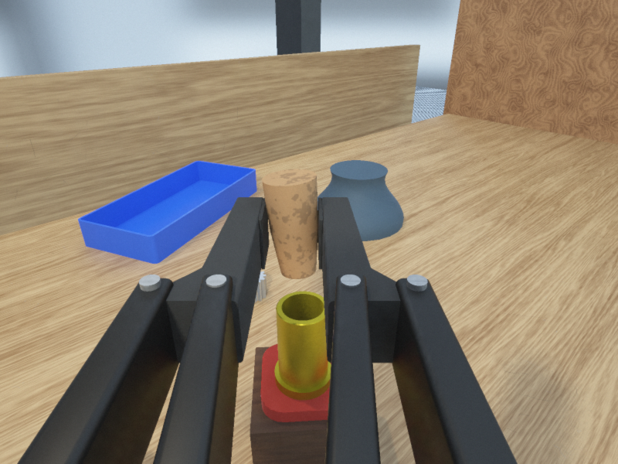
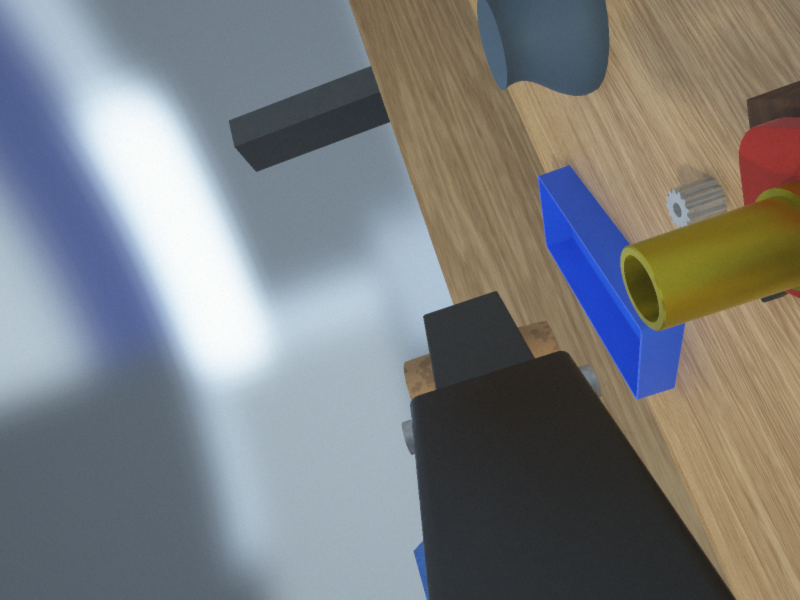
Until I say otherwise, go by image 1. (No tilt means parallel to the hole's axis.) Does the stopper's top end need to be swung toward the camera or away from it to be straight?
The top end needs to be swung toward the camera.

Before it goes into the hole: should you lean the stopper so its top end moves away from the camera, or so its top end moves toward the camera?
toward

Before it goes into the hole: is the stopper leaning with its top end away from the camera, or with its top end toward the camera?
away

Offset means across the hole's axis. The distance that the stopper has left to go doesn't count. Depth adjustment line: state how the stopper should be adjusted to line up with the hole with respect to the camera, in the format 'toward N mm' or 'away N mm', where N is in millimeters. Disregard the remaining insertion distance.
away 11 mm

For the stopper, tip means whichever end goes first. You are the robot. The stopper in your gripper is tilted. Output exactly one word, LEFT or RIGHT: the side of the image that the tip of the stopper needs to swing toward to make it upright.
LEFT

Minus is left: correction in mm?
2 mm

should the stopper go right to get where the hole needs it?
yes

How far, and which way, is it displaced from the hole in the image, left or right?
2 mm left
